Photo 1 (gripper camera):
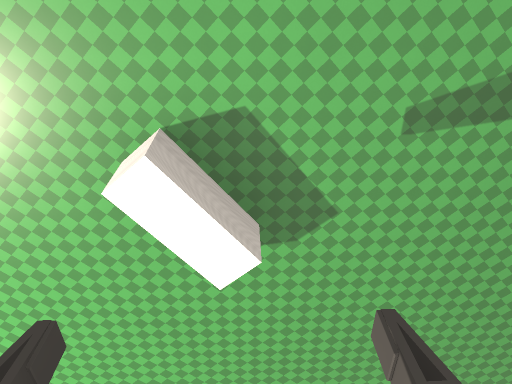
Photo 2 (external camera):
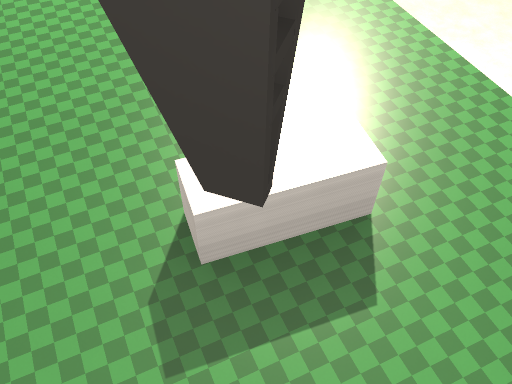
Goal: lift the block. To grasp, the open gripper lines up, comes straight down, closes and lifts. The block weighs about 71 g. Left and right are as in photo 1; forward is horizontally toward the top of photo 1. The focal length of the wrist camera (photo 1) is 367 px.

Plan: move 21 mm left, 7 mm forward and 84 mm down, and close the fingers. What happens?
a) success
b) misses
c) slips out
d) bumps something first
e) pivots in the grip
a

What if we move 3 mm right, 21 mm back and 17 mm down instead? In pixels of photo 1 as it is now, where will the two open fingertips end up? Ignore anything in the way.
(103, 333) and (356, 324)

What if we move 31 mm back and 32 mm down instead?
(112, 319) and (338, 312)
